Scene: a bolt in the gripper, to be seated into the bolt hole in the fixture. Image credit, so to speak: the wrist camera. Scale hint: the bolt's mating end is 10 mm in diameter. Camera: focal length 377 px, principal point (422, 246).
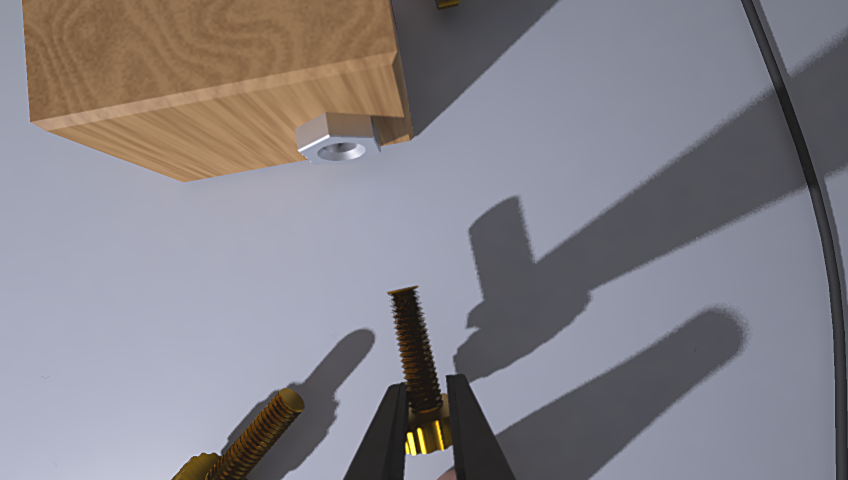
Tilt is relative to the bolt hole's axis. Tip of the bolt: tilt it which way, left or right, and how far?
3° to the right

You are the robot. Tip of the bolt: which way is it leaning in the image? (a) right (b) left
b

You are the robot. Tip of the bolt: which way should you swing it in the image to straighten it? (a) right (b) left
a

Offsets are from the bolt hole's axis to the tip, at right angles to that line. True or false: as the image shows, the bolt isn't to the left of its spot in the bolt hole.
True
